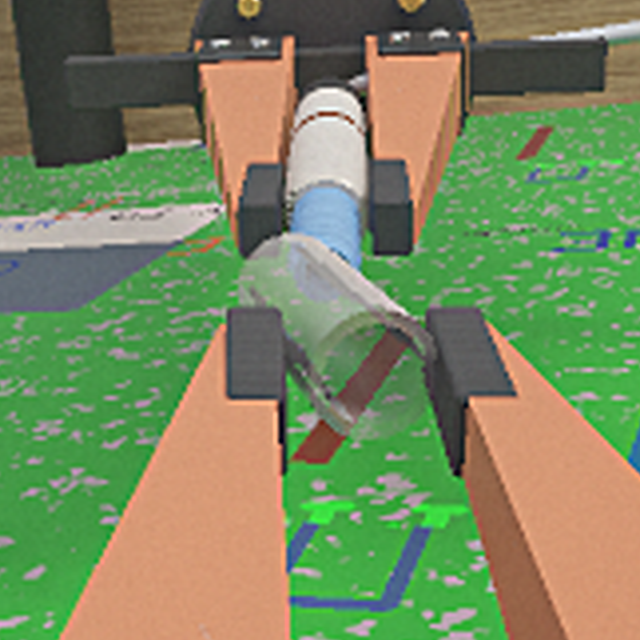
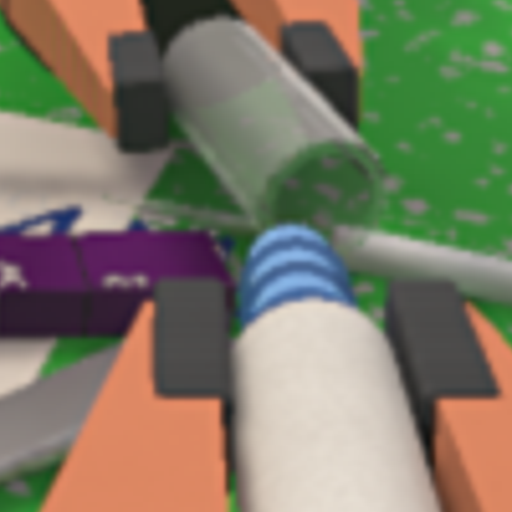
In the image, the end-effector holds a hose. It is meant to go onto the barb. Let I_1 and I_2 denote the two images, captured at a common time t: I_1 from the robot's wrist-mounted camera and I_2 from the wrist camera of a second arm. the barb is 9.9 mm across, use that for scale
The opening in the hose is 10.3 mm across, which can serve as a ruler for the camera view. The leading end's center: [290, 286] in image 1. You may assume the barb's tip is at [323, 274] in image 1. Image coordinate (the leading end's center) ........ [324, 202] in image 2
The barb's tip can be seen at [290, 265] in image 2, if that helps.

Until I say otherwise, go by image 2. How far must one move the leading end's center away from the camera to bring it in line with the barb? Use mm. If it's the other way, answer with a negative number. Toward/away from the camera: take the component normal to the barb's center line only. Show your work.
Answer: Image 2: leading end at [324, 202], barb at [290, 265]
Image 1: leading end at [290, 286], barb at [323, 274]
Let g be the gap along the axis, d the offset away from image 2's camera, and s the offset to the right in image 2
s ≈ 4.4 mm
In image 2 it looks 5.3 mm out along the axis: 0.39 g - 0.92 d + 0.04 s = 5.3
In image 1 it looks 1.6 mm out along the axis: 0.37 g + 0.92 d - 0.16 s = 1.6
Solving: g = 9.8 mm, d = -1.4 mm
So: 1.4
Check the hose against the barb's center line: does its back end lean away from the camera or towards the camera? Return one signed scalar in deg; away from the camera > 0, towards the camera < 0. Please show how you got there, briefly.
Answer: Leading end at [324, 202]
30 mm back along its center line: [226, 87]
If it were straight, that would be at [300, 110]
The difference has a component of 43.1 px towards the camera
At about 8.55 px/mm, that's 43.1 / 8.55 = 5.0 mm
Its back end leans asin(5.0 / 30) = 10° that way, so its leading end points away from the camera
So: -10
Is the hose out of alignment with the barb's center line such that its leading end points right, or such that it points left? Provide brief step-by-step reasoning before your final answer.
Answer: Leading end at [324, 202]
30 mm back along its center line: [226, 87]
If it were straight, that would be at [300, 110]
The difference has a component of 67.2 px left
At about 8.95 px/mm, that's 67.2 / 8.95 = 7.5 mm
Its back end leans asin(7.5 / 30) = 14° that way, so its leading end points right
So: right
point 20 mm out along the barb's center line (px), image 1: [321, 338]
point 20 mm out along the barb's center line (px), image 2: [276, 190]
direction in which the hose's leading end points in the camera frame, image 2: [0.28, 0.45, -0.85]
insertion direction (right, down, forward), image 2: [0.00, 0.37, -0.93]
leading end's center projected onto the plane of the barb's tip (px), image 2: [334, 241]
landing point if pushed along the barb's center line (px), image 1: [293, 257]
